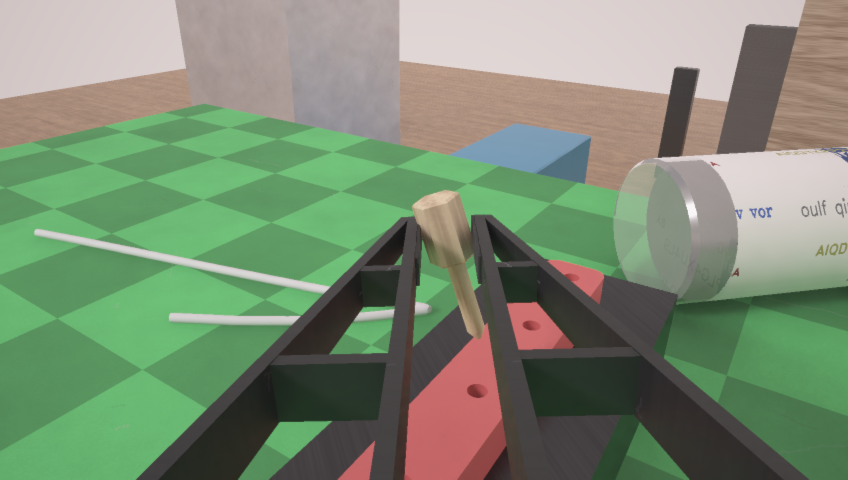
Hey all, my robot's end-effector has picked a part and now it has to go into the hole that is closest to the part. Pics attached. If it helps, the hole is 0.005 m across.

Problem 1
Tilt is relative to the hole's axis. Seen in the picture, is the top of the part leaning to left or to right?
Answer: left
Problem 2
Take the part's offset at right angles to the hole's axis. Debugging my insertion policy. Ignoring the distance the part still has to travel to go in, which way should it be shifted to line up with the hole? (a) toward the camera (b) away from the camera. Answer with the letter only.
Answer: a
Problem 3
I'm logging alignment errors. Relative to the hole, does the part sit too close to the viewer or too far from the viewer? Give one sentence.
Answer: It sits too far from the viewer.
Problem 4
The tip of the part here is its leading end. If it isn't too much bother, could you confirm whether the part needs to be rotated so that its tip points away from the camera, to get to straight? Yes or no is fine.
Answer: Yes
